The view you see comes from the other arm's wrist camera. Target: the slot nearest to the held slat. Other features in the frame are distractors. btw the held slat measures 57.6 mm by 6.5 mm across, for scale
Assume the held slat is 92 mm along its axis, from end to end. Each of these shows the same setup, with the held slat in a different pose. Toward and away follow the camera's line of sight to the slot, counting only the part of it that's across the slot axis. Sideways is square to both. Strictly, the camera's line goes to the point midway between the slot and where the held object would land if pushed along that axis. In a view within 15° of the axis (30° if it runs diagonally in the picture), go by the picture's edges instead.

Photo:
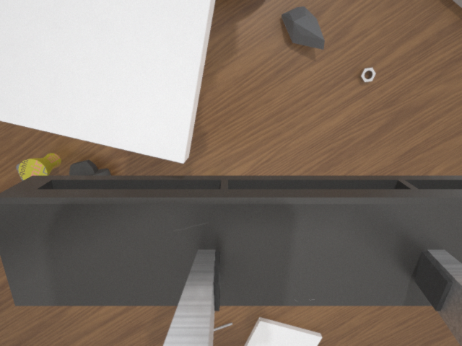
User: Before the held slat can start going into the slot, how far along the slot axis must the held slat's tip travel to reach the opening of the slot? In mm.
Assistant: 16.2 mm

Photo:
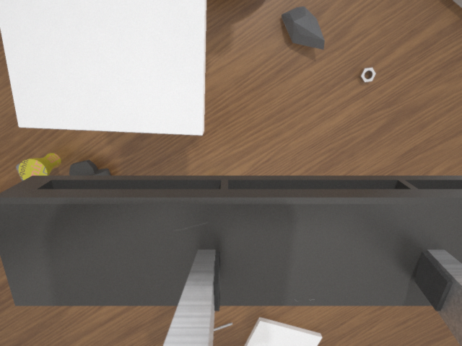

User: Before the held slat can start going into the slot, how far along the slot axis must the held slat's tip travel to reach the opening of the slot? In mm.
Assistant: 18.1 mm
